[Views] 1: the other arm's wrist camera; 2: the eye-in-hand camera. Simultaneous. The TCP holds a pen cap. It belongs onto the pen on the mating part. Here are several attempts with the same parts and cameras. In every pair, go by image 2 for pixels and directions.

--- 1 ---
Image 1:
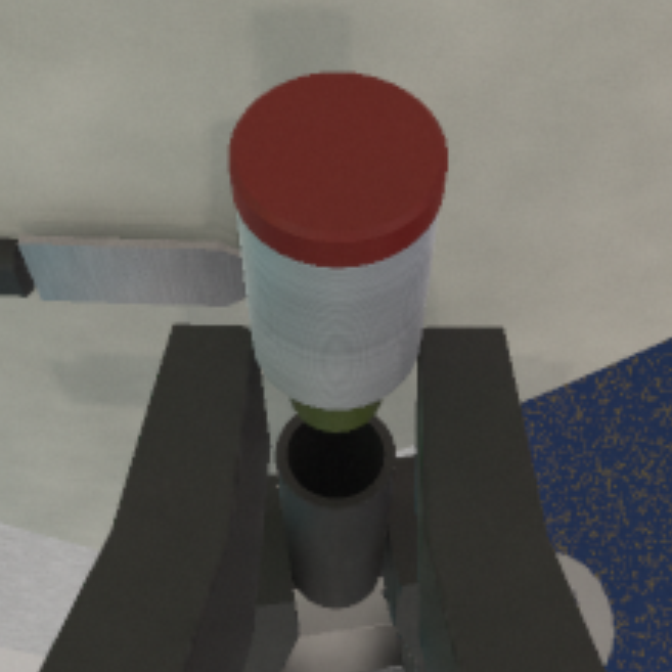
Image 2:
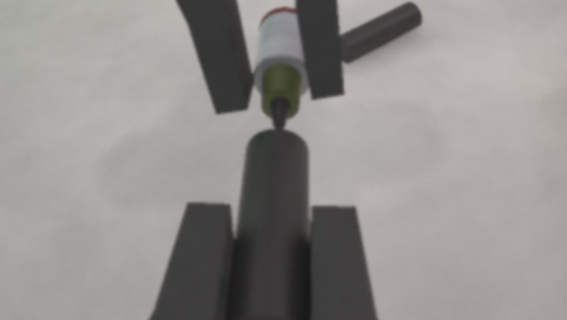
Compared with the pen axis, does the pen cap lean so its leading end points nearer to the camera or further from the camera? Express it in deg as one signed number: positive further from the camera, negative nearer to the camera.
0.0
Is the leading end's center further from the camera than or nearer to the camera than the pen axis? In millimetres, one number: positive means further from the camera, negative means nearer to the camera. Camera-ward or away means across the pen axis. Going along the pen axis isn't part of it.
0
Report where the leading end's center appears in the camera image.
x=277, y=151
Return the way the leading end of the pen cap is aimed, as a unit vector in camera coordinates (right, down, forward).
[0.00, -0.52, 0.86]

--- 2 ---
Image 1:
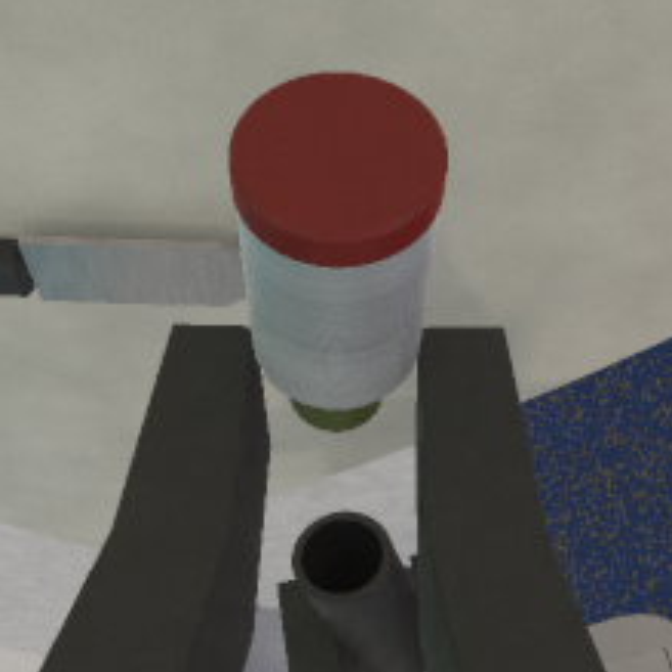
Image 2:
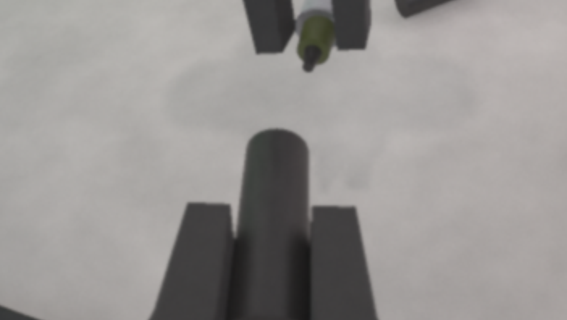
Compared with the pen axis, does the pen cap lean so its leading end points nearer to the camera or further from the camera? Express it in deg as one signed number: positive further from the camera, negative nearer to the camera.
8.8
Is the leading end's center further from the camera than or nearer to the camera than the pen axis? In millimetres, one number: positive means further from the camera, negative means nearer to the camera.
-5
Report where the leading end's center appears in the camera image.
x=277, y=151
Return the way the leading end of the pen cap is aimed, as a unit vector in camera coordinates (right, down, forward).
[0.00, -0.52, 0.86]

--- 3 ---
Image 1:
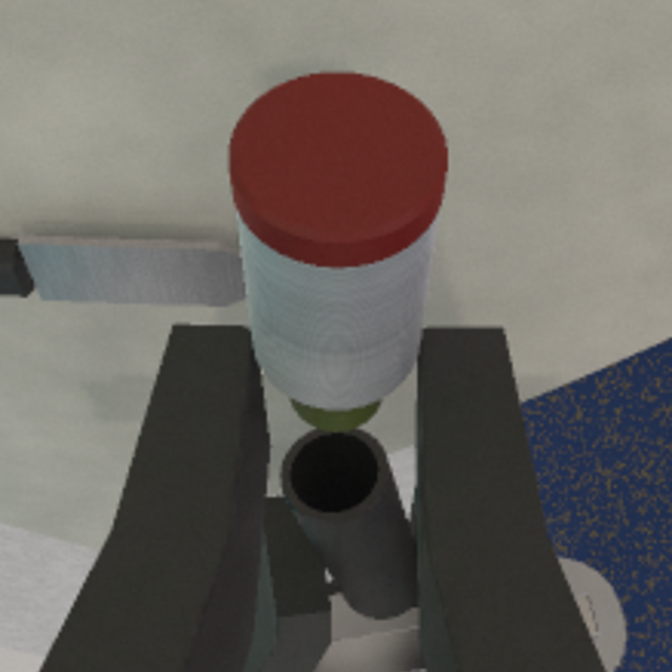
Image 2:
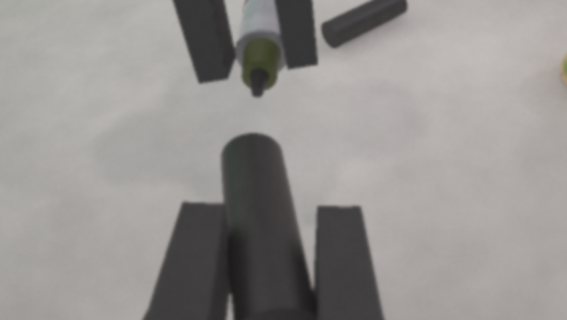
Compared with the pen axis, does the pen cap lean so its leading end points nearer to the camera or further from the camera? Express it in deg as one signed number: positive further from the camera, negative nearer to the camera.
4.5
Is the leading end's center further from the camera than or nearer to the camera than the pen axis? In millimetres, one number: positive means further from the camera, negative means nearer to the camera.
3
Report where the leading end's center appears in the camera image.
x=251, y=157
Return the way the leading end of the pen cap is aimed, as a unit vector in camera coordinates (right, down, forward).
[-0.16, -0.46, 0.87]

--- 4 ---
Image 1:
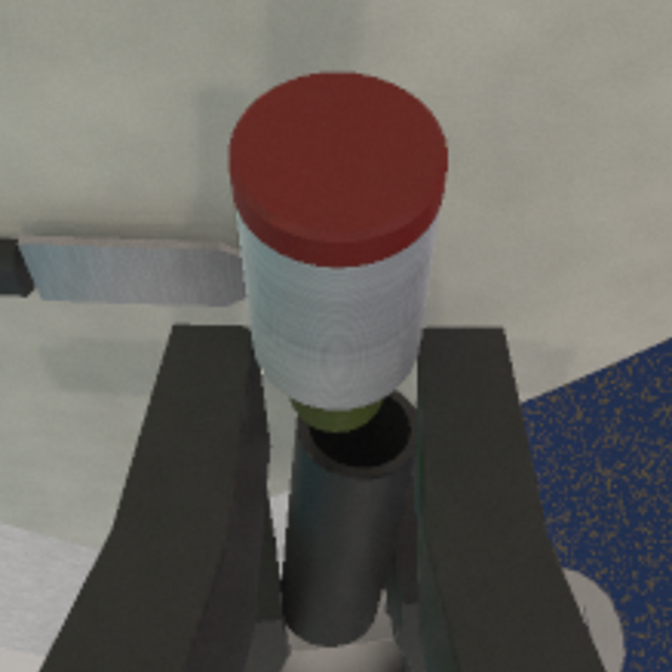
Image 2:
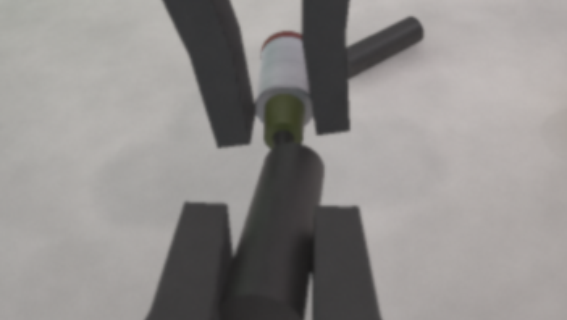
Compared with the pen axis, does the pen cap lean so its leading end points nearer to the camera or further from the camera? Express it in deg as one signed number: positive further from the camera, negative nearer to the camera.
10.2
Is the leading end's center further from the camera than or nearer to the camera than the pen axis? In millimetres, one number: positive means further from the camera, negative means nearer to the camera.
0
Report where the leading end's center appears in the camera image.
x=293, y=168
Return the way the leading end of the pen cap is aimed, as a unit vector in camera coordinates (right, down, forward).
[0.10, -0.36, 0.93]

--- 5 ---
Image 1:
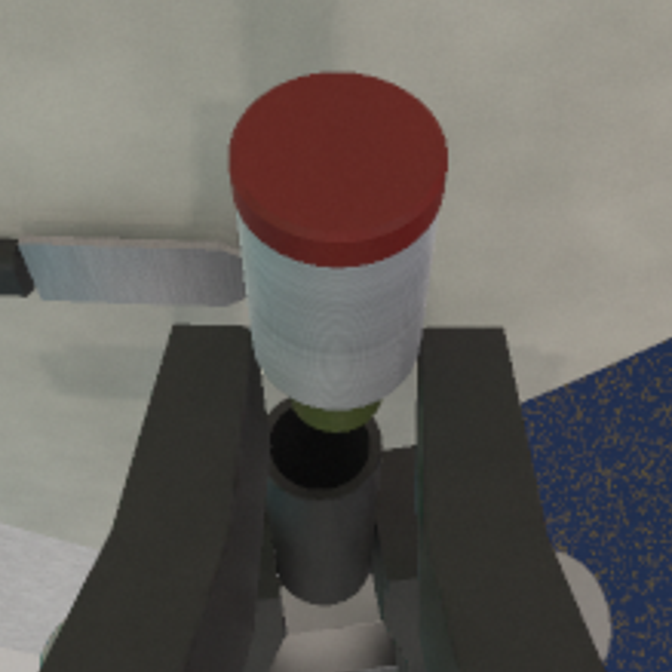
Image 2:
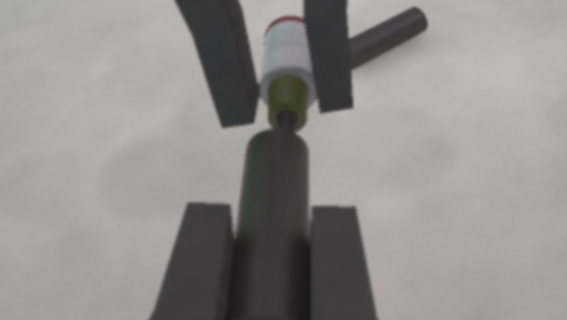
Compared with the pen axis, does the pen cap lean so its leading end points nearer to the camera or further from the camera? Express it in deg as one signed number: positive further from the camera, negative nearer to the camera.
0.0
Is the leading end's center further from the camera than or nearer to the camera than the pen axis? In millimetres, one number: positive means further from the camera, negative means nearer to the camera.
0
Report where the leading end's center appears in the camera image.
x=277, y=151
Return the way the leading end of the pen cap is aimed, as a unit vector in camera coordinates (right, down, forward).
[0.00, -0.52, 0.86]

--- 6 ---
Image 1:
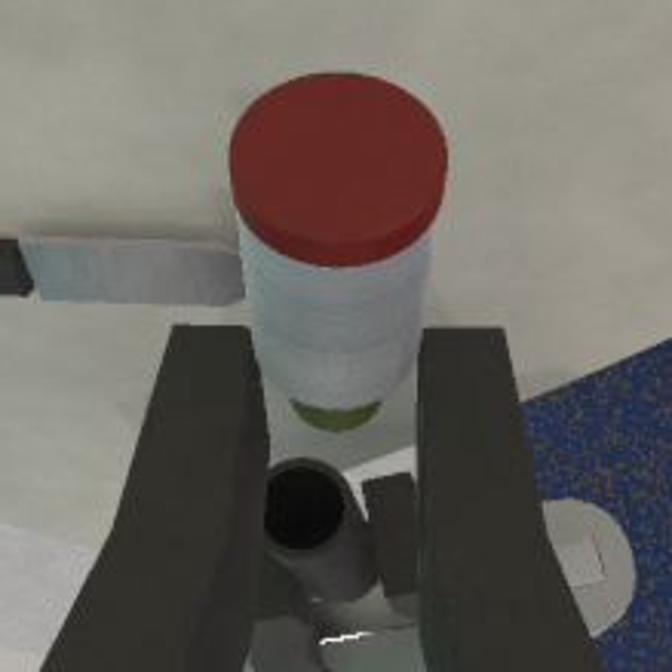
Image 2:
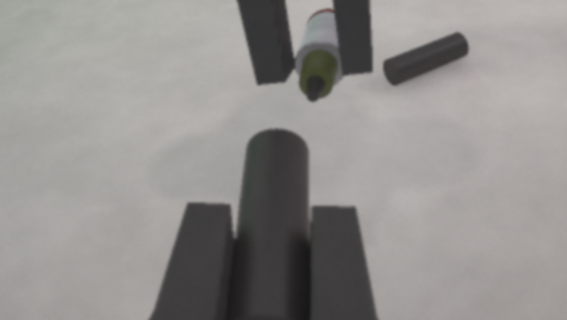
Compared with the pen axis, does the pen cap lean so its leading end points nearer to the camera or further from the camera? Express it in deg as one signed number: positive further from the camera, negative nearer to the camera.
-4.5
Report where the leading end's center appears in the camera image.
x=277, y=151
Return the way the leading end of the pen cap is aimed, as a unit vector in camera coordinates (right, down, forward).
[0.00, -0.52, 0.86]
